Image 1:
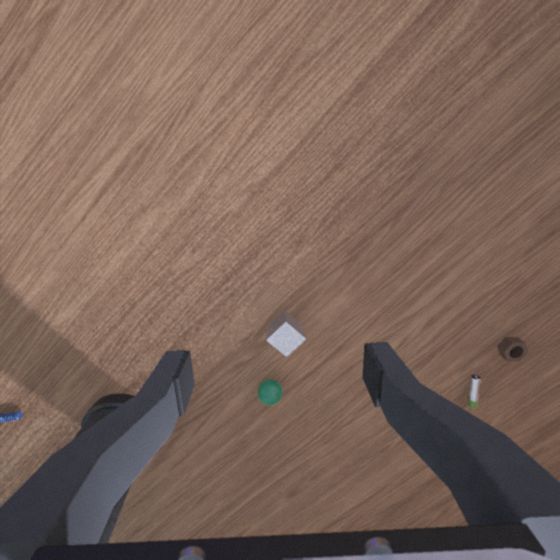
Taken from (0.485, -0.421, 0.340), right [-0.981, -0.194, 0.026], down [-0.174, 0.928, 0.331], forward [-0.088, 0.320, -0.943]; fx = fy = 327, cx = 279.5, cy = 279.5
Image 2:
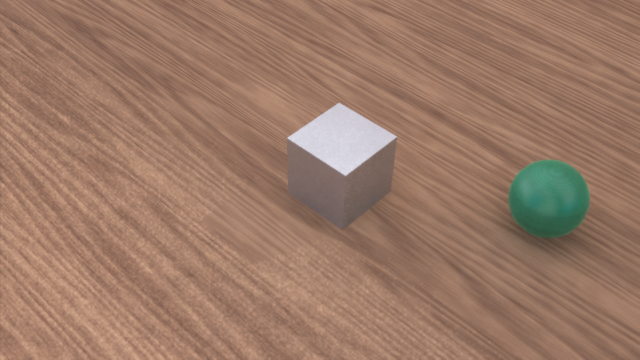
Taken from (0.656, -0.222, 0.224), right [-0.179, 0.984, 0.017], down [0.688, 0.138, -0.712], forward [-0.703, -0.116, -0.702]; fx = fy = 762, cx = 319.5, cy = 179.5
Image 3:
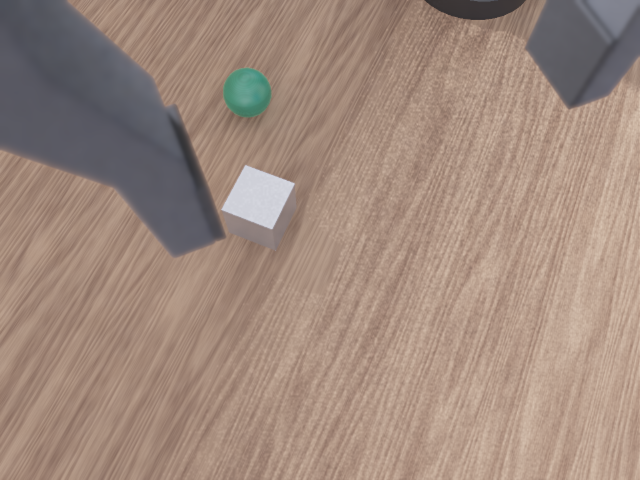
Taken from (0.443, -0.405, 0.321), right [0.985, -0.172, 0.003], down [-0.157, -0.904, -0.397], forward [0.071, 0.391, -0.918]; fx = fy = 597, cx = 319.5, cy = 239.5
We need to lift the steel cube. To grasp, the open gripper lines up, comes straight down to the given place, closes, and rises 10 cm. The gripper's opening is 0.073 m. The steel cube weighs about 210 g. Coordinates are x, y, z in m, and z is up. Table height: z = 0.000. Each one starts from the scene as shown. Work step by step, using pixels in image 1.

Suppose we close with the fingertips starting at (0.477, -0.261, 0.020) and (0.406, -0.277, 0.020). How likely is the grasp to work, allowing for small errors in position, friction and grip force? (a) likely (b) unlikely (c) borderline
Open fingertips: (250, 320) and (317, 318)
Their height above the table: 0.020 m
Way in: clear.
The fingers overlap it by 0.010 m from their tips.
They only catch its edge, so the first finger pushes it aside.
Answer: b

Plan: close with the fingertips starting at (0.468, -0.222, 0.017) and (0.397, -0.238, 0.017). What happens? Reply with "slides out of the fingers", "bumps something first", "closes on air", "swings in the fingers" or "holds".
Open fingertips: (252, 351) and (317, 349)
Their height above the table: 0.017 m
Way in: clear.
The fingers overlap it by 0.013 m from their tips.
They meet a corner or a slope.
That's too steep for friction to hold.
Answer: slides out of the fingers
